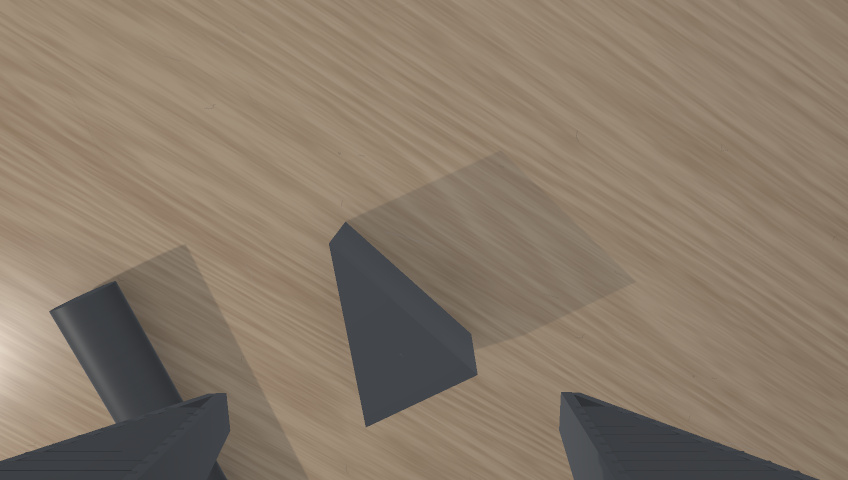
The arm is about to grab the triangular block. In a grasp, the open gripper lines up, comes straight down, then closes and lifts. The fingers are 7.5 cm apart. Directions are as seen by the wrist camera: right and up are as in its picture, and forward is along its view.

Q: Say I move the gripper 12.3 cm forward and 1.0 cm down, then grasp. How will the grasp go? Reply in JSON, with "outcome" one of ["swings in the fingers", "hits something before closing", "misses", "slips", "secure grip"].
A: {"outcome": "secure grip"}

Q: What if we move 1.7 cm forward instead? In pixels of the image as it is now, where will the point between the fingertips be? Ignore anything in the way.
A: (396, 391)

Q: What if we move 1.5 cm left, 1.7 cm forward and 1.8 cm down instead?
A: (337, 460)
